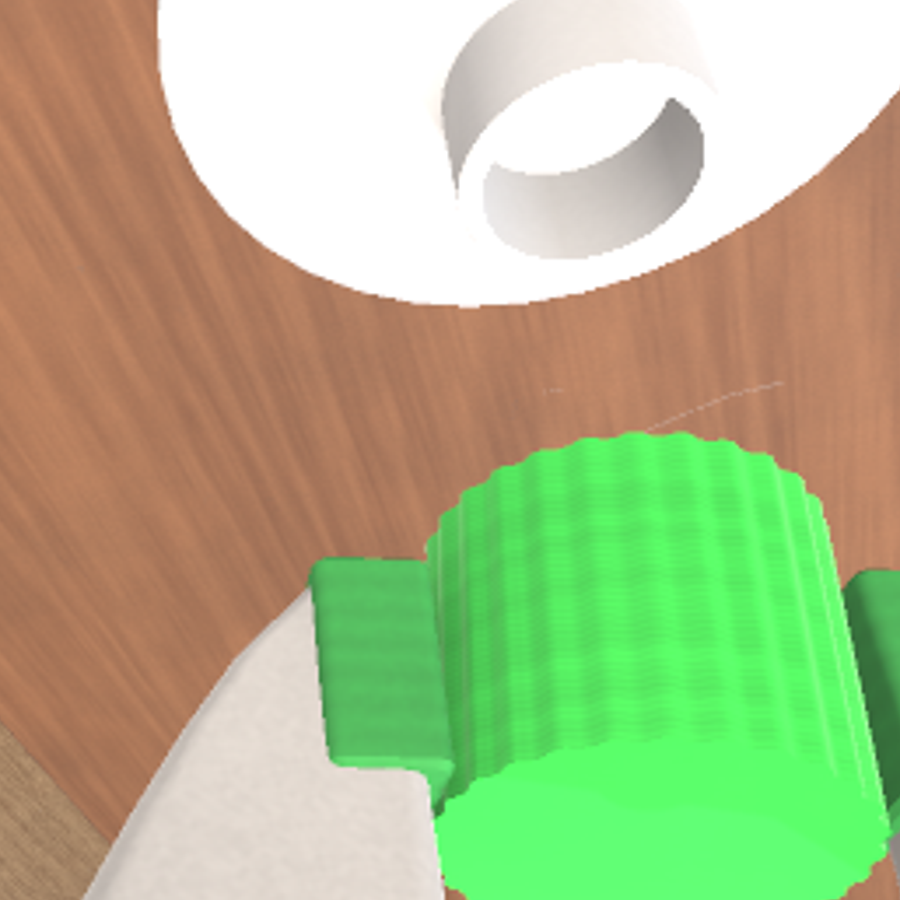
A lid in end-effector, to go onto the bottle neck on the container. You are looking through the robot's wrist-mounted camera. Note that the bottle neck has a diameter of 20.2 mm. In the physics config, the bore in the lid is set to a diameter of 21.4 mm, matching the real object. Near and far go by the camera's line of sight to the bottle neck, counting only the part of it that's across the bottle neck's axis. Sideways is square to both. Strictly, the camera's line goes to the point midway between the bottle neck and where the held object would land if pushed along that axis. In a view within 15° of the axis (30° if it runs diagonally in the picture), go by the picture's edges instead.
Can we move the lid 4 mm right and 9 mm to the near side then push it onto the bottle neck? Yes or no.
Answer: No. Tilt the lid's back end 5 deg right and 3 deg to the far side, pivoting on its leading end. Then make that move, and push it straight on.
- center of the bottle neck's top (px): (591, 179)
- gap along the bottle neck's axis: 30 mm
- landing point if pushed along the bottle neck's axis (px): (553, 275)
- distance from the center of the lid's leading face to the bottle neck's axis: 10 mm
